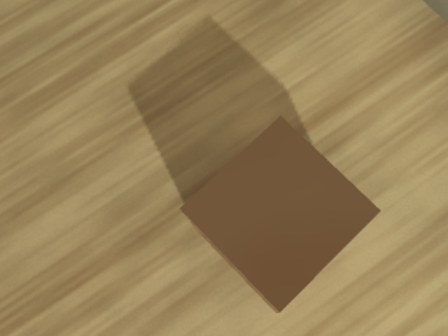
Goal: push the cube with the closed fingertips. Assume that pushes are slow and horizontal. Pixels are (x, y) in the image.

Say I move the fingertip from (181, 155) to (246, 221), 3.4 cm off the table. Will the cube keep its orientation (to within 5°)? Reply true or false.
false
